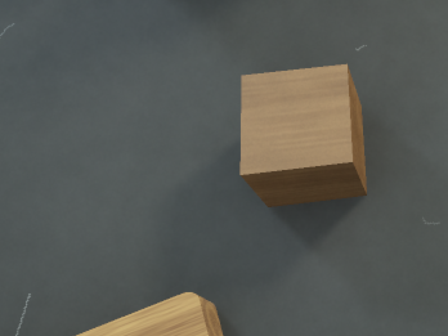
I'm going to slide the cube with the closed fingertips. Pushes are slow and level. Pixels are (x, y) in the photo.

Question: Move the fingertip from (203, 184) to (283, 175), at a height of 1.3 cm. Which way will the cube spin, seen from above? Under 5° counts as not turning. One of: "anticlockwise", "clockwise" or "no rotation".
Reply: anticlockwise
